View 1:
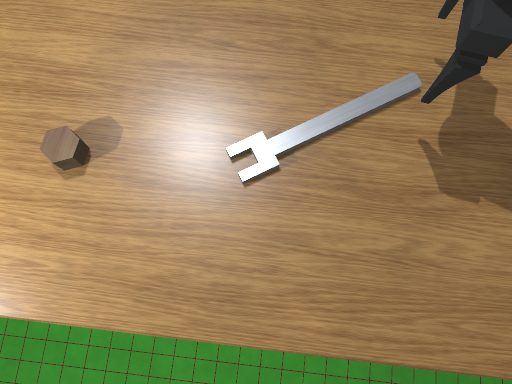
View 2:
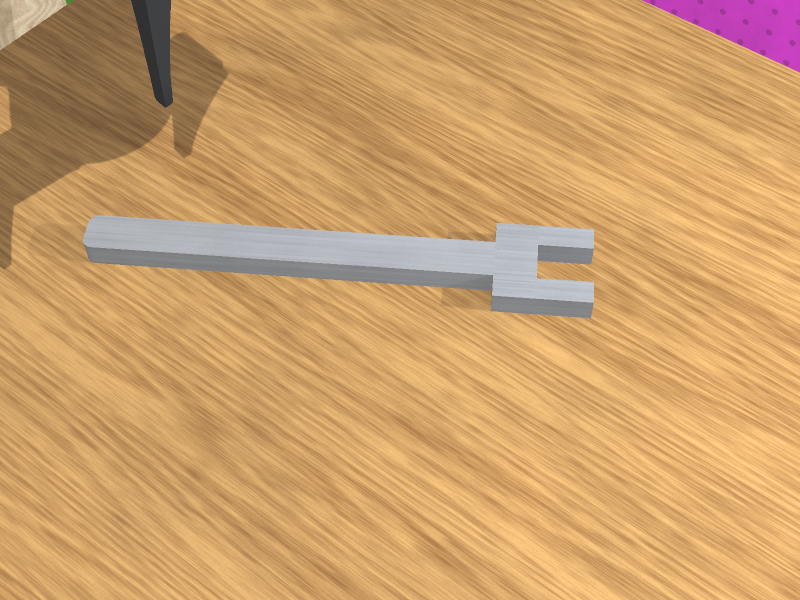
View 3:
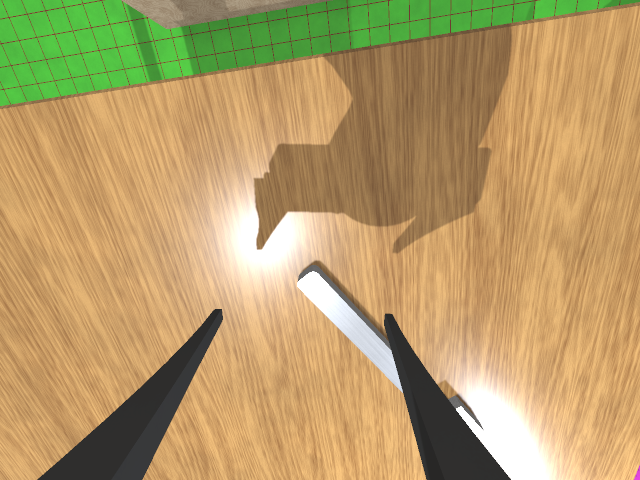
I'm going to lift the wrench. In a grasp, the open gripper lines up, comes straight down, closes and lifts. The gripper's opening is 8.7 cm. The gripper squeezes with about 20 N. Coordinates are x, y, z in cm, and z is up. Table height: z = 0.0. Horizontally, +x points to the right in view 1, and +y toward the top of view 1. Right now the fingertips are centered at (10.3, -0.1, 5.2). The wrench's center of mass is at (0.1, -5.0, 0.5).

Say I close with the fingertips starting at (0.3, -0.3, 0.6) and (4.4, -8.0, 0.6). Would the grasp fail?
No
